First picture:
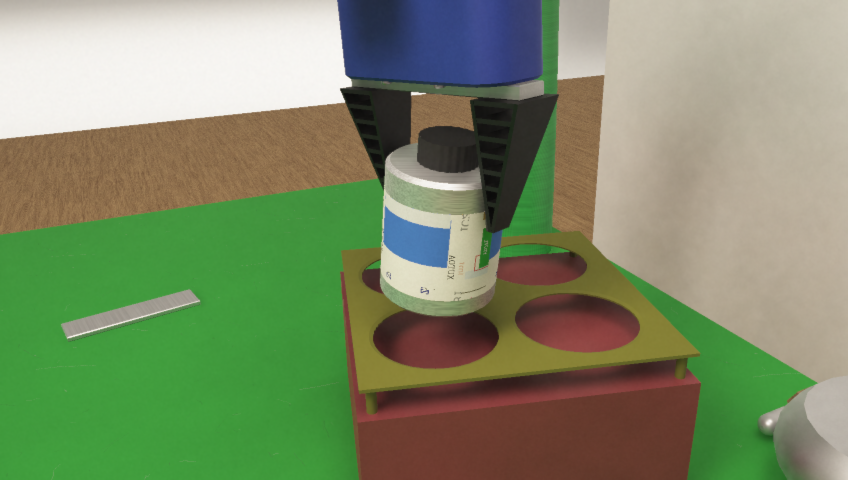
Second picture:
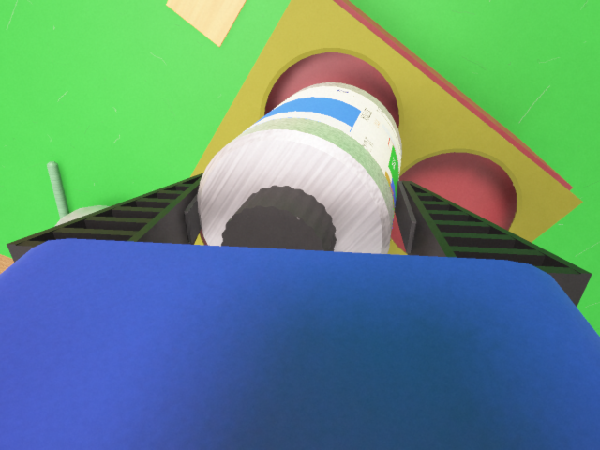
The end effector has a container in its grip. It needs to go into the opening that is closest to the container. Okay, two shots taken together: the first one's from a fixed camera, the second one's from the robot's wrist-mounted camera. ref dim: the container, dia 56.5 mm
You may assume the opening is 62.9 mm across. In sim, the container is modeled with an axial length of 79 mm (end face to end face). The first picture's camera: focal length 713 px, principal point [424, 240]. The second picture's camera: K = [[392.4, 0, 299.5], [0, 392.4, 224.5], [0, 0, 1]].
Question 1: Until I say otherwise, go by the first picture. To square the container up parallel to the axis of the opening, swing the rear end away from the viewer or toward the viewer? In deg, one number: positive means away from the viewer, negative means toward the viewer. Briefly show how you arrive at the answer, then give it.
If it were straight, the container would be seen about 64° from end-on
It's seen about 59° from end-on
Its rear end leans 64 - 59 = 5° toward the viewer, so its leading end points away from the viewer
Answer: 5
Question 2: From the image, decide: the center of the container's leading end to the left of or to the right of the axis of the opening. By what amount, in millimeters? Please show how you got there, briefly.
Leading end at [437, 287], opening at [435, 332]
Gap along the axis ≈ 22.3 mm
Pushed straight in, it lands at [437, 327]
Its miss has a component of 2.2 px to the right
Scale that way ≈ 1.99 px/mm
Offset = 2.2 / 1.99 = 1.1 mm
Answer: Right, 1.1 mm
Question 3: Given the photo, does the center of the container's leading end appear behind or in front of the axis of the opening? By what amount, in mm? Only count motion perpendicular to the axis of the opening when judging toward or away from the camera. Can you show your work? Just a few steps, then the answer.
The first picture: leading end at [437, 287], opening at [435, 332]
The second picture: leading end at [332, 152], opening at [329, 126]
Let g be the gap along the axis, d the offset away from the first picture's camera, and s the offset to the right in the first picture
s ≈ 1.1 mm
In the first picture it looks 22.0 mm out along the axis: 0.87 g + 0.5 d = 22.0
In the second picture it looks 4.1 mm across the axis (right is positive): 0.86 d - 0.51 s = 4.1
Solving: g = 22.2 mm, d = 5.4 mm
Answer: Behind, 5.4 mm
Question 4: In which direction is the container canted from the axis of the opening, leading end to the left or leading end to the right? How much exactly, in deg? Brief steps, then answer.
Leading end at [437, 287]
50 mm back along its center line: [445, 195]
If it were straight, that would be at [435, 191]
The difference has a component of 9.7 px to the right
At about 2.15 px/mm, that's 9.7 / 2.15 = 4.5 mm
Its rear end leans asin(4.5 / 50) = 5° that way, so its leading end points to the left
Answer: Left, 5 deg
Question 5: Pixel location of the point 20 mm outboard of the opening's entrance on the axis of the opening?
[435, 296]
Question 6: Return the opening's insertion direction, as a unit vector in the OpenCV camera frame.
[0.02, 0.92, 0.38]
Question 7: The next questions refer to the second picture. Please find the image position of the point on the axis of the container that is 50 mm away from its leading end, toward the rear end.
[301, 205]
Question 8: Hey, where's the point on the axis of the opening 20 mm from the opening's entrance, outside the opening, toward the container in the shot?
[326, 139]
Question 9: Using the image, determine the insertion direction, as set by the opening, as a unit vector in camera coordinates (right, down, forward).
[0.14, -0.49, 0.86]
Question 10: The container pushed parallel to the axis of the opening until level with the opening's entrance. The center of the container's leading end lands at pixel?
[336, 136]
